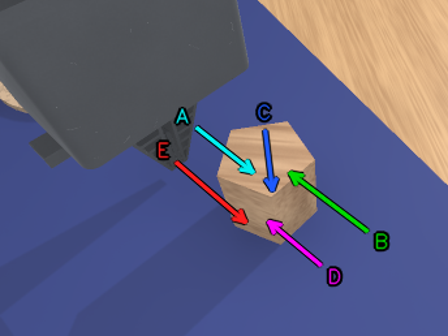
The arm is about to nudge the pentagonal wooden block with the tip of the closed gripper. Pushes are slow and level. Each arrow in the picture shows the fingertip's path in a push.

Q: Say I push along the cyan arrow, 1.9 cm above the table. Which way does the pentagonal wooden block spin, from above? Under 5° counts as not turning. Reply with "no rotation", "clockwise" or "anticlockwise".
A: no rotation
